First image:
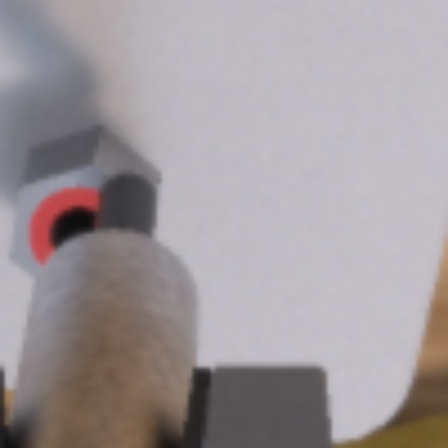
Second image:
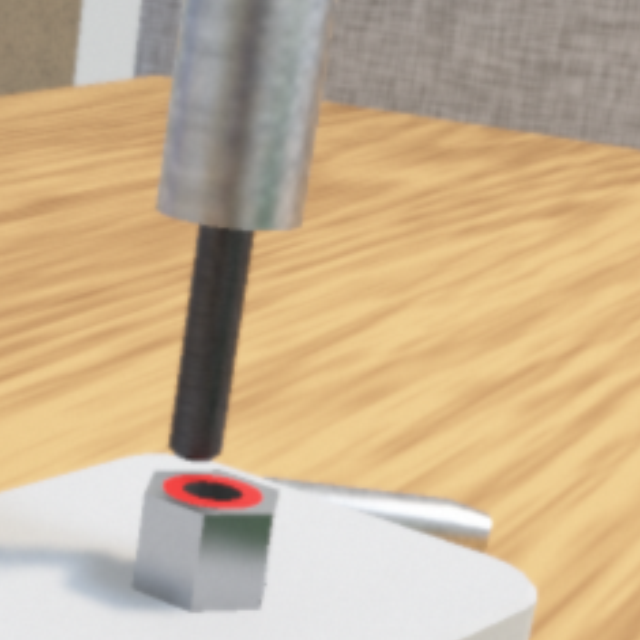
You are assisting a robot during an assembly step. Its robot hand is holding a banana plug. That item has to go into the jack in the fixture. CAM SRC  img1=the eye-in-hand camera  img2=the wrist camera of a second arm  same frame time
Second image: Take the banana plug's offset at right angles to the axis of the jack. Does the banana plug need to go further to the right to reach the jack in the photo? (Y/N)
Y
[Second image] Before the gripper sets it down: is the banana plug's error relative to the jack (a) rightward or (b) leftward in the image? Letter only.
b
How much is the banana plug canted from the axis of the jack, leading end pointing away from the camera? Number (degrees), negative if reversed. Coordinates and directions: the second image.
-1.3
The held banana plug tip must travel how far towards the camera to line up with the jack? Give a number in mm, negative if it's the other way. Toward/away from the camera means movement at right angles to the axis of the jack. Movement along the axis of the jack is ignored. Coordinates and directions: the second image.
+4.4
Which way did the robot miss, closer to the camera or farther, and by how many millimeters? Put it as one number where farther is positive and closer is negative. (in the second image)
+4.4 mm
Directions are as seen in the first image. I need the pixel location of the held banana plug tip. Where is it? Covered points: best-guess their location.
[128, 197]
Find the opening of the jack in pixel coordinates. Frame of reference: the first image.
[81, 236]
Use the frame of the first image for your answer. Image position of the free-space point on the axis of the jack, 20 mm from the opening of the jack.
[54, 362]
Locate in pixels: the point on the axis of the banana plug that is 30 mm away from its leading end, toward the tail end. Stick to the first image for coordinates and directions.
[105, 393]
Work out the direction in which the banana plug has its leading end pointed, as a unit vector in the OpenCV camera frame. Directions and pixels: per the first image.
[-0.04, -0.48, 0.87]
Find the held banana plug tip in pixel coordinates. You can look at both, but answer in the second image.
[193, 456]
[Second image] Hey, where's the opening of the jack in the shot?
[212, 491]
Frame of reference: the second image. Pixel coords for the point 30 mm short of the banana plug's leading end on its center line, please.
[253, 43]
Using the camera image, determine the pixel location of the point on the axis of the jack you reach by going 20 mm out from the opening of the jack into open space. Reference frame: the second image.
[250, 217]
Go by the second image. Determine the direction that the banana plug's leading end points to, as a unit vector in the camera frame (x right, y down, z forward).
[-0.09, 0.94, 0.33]
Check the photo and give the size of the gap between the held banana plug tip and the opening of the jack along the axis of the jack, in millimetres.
1.0 mm
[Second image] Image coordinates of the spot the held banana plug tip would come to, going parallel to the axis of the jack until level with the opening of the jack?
[192, 469]
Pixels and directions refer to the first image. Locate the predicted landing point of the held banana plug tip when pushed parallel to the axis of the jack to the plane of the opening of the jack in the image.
[129, 191]
